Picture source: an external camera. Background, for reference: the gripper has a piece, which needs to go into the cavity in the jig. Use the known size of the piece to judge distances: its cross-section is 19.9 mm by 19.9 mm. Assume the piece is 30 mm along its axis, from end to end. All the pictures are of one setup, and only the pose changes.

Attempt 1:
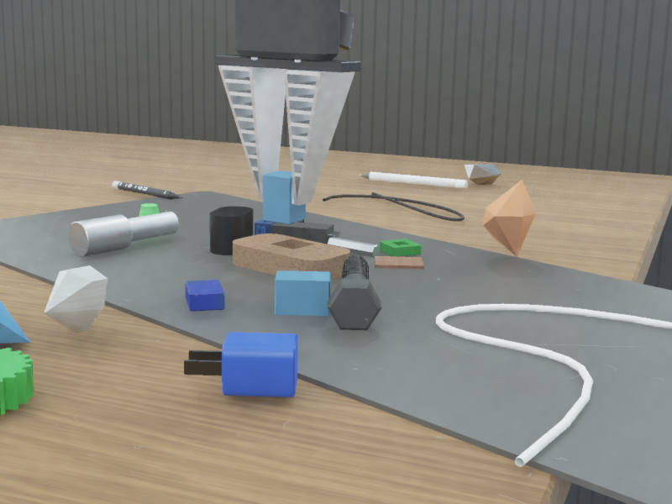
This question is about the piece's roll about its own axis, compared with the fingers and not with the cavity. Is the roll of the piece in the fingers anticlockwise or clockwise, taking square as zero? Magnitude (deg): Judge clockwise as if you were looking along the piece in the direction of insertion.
Anticlockwise, 6°
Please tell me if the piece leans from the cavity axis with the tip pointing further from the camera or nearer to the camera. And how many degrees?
0°

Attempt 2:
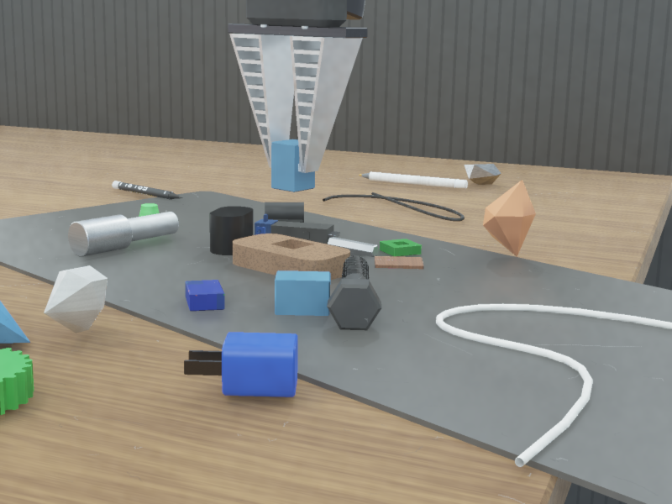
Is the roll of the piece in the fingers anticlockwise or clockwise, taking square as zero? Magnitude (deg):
0°
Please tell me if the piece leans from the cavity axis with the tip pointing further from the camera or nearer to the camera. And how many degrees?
0°
